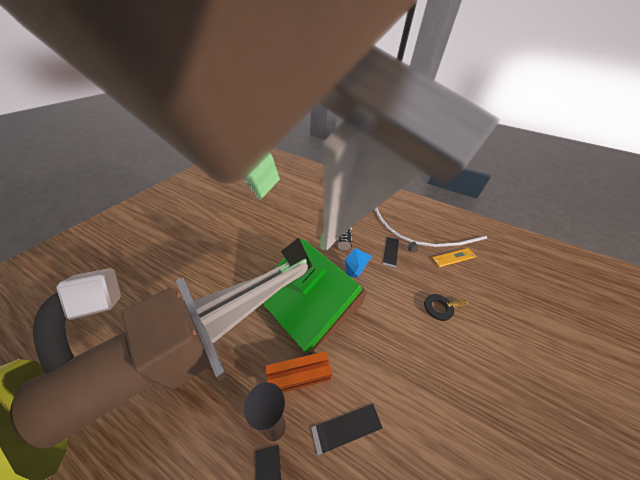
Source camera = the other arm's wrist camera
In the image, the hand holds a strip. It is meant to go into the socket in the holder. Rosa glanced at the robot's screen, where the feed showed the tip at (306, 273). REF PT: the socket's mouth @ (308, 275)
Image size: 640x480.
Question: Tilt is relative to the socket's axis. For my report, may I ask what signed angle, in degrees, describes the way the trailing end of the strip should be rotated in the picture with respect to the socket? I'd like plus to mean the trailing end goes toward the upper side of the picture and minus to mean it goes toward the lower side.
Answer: -6°
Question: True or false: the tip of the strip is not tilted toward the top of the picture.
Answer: True
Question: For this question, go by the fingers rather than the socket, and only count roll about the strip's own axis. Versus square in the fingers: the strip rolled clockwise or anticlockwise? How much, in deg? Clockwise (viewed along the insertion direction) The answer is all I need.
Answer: Anticlockwise, 2°
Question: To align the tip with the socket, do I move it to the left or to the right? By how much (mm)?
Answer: 0 mm
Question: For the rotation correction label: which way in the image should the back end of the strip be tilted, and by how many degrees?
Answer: Left, 5°
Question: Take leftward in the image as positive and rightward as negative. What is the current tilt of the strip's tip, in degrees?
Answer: 5°
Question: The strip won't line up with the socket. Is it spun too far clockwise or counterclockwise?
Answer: It's spun 6° too far clockwise.
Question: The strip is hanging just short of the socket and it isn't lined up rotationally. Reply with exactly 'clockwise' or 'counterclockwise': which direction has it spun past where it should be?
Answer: clockwise
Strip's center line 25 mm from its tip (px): (300, 262)
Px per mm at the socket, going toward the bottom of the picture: 0.9
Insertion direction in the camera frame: [0.27, 0.43, 0.86]
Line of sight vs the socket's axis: 25°
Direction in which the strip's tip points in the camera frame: [0.18, 0.52, 0.83]
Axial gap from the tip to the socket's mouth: 8 mm
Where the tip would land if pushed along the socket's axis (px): (308, 275)
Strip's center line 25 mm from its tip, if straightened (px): (297, 265)
